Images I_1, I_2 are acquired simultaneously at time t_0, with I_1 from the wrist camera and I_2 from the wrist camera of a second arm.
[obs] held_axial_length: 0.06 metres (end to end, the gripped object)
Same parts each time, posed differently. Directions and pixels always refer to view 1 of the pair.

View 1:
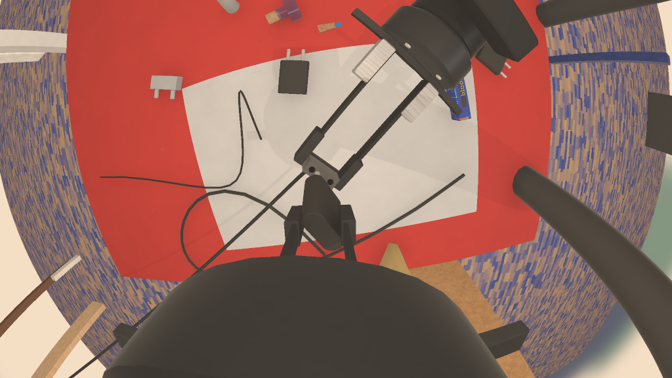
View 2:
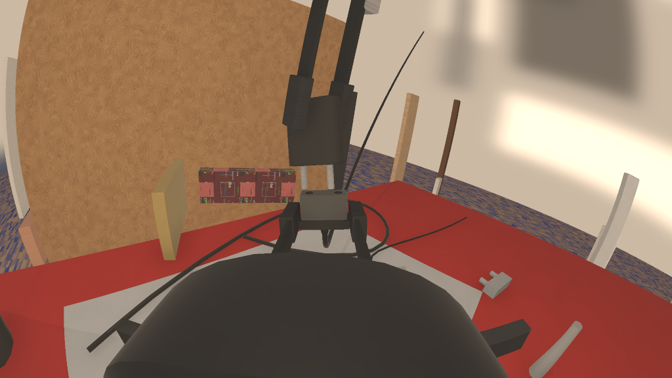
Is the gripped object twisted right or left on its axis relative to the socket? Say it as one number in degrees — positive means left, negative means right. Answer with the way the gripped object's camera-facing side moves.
-21

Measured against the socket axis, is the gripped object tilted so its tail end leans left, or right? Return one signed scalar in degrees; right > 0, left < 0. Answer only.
-7
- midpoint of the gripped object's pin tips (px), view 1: (323,181)
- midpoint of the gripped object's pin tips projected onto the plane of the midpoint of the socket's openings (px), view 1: (323,180)

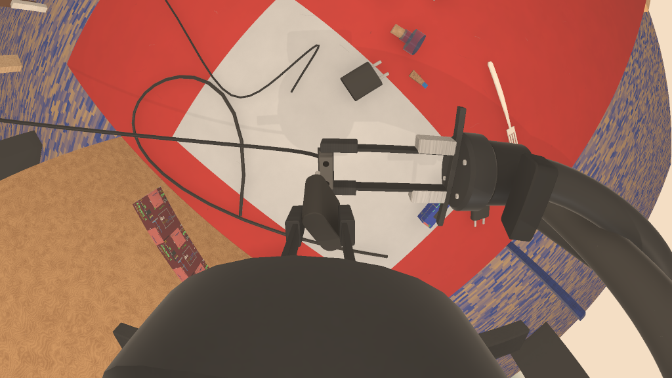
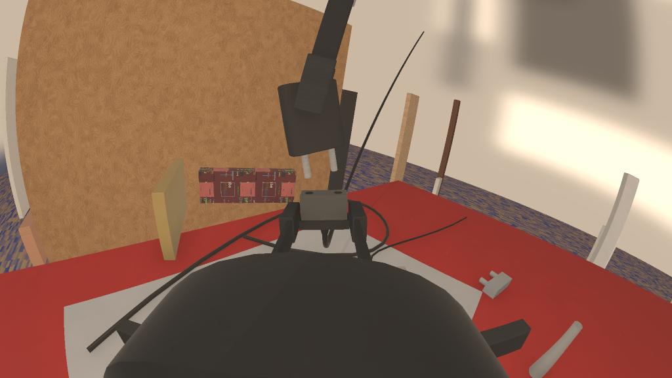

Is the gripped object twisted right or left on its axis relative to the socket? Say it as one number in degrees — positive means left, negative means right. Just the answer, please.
+27

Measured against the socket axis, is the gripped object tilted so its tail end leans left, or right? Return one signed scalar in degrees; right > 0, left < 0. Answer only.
0
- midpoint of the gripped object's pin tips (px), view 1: (323,181)
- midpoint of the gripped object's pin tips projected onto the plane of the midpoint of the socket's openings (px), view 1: (323,175)

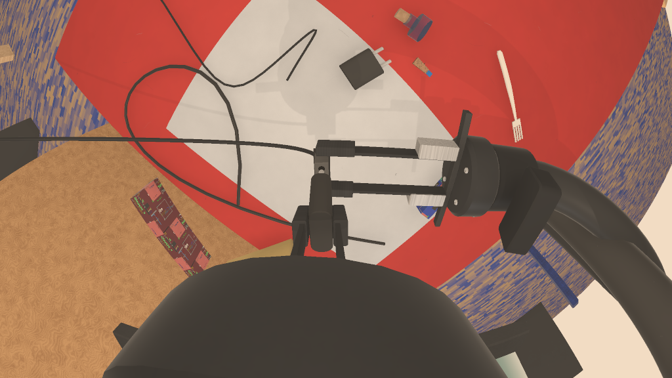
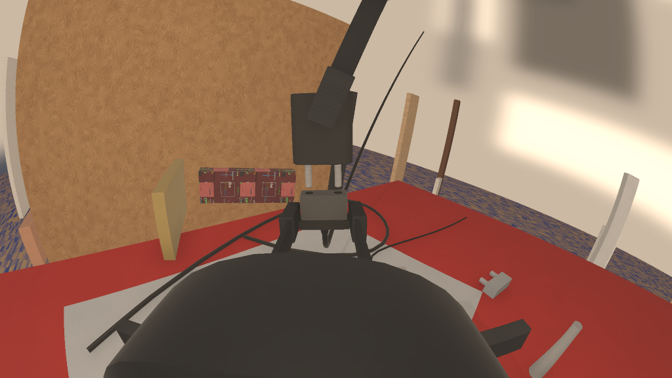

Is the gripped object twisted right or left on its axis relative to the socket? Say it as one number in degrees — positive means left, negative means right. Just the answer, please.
0

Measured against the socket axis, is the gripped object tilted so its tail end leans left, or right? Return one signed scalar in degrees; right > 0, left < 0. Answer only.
0
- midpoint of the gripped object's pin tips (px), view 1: (321,181)
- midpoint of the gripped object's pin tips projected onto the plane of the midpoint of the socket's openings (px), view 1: (321,178)

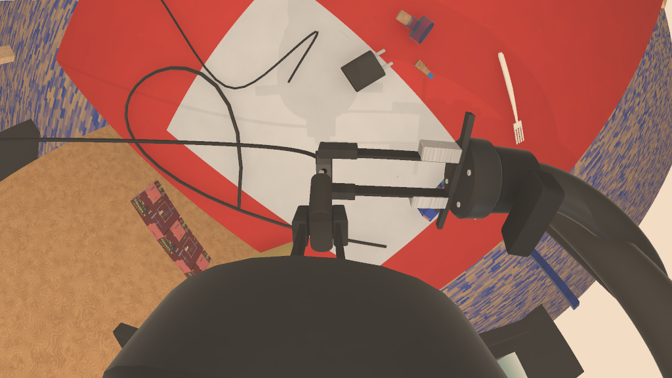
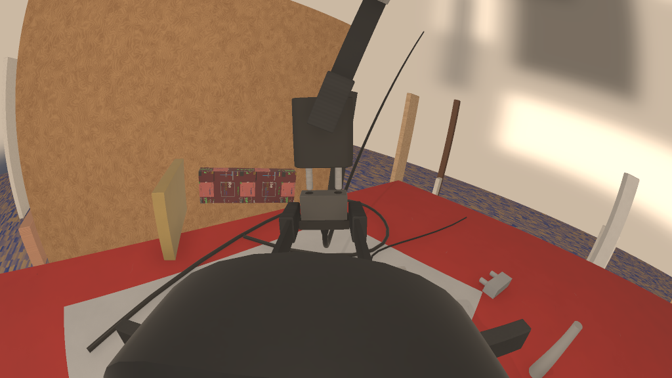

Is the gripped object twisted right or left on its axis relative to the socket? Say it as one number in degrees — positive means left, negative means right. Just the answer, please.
0

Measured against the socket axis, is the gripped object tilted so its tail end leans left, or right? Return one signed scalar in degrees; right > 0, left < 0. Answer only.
0
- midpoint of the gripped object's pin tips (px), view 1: (321,181)
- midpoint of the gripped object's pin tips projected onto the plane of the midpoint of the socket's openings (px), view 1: (321,180)

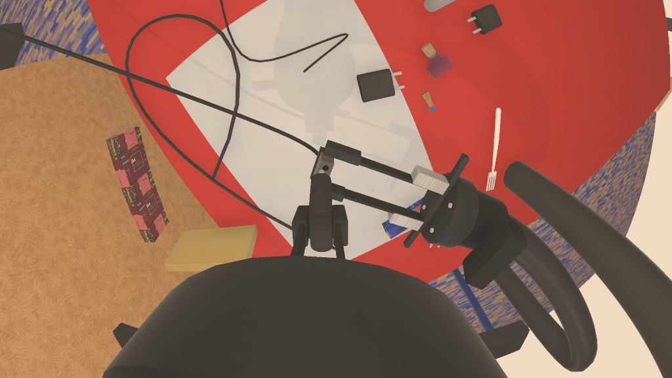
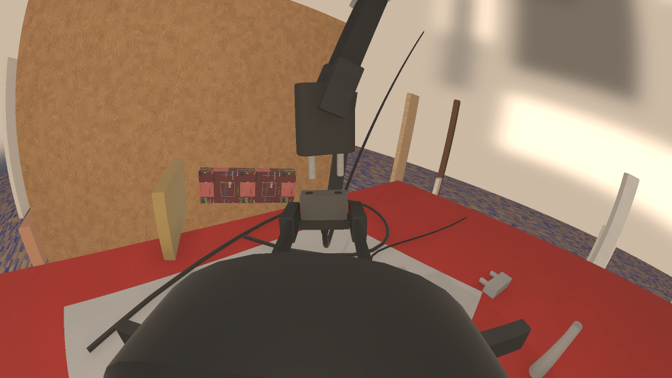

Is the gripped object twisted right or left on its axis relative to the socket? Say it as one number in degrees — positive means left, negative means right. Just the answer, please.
+19

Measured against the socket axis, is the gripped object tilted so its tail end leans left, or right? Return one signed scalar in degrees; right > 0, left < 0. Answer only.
0
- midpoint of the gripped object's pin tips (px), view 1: (321,181)
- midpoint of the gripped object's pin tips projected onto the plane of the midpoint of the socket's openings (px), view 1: (321,174)
